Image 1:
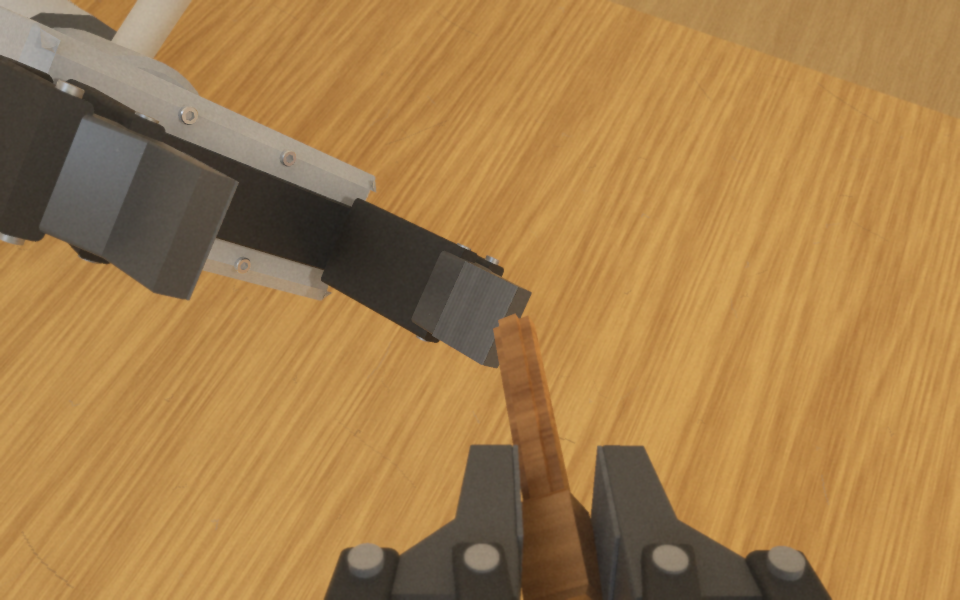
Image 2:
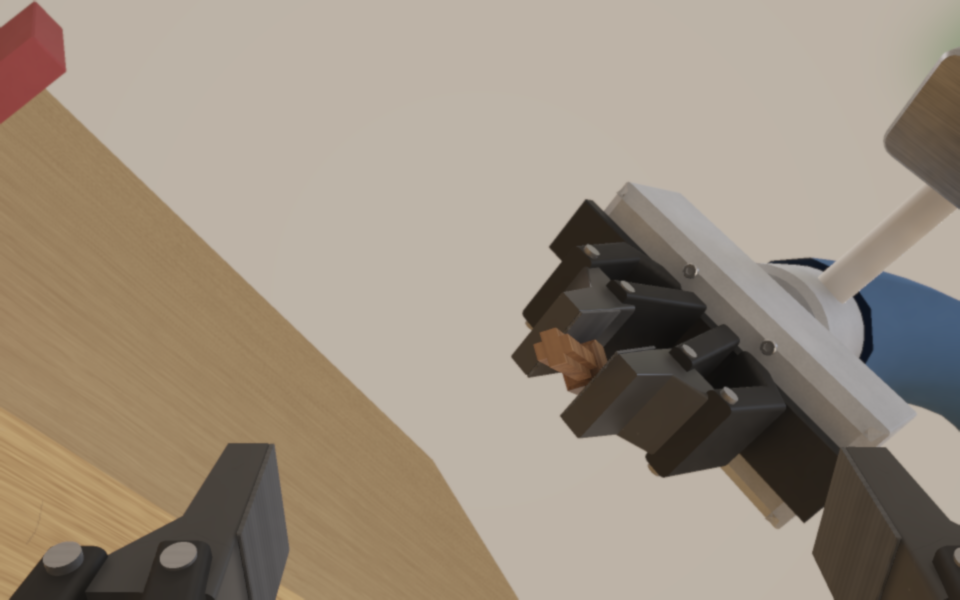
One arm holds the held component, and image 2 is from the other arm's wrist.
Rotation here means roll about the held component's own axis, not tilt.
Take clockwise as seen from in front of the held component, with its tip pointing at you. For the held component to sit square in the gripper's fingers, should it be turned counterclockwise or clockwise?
Counterclockwise
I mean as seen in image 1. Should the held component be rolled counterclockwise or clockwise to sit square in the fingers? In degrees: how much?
Clockwise, 25°
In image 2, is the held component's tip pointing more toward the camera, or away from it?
Toward
